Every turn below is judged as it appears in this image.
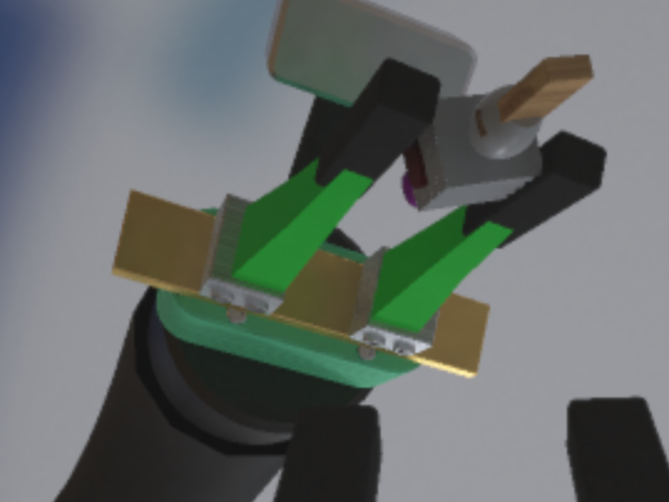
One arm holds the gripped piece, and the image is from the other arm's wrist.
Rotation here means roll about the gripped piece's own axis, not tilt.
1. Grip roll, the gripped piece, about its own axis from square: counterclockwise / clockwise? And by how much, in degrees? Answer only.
Counterclockwise, 27°
